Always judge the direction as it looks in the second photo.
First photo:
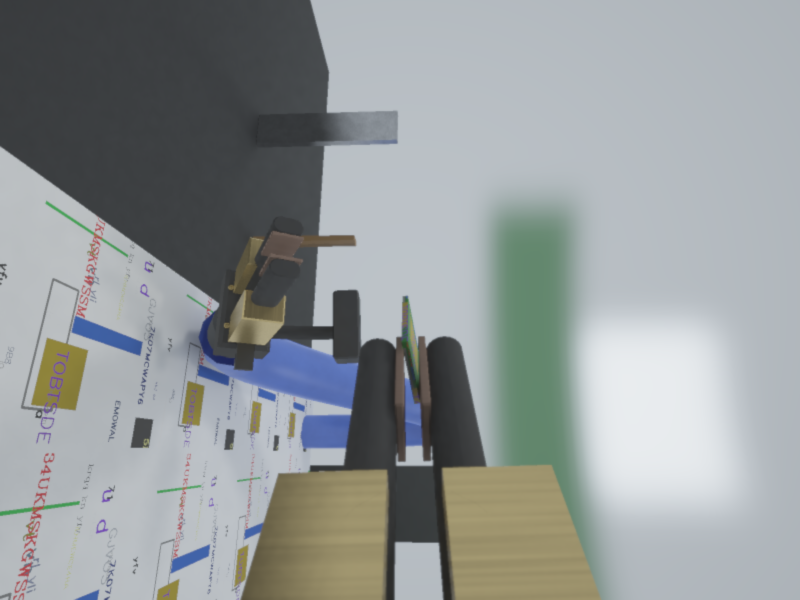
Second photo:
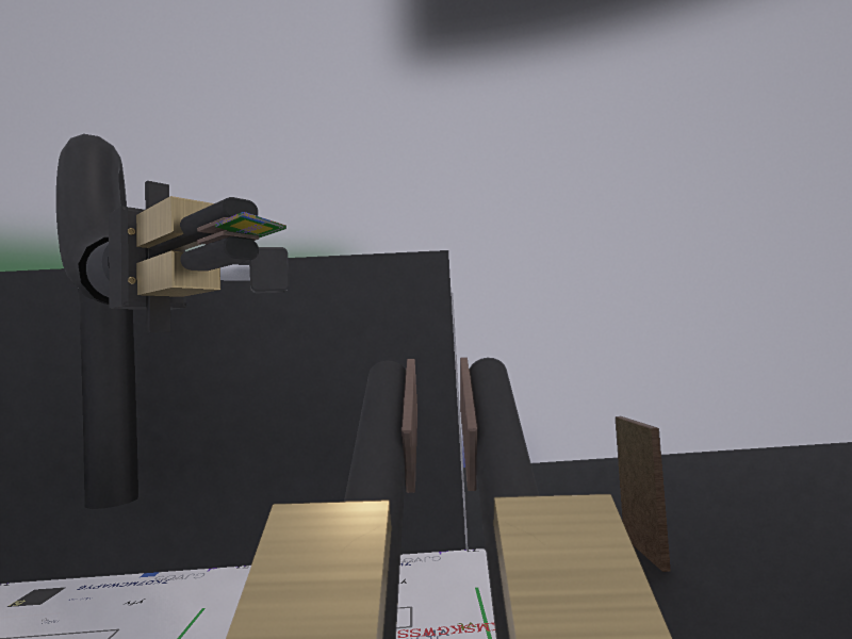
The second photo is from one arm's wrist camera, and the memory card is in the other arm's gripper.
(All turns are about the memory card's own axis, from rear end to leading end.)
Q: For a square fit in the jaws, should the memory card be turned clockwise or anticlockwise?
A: anticlockwise
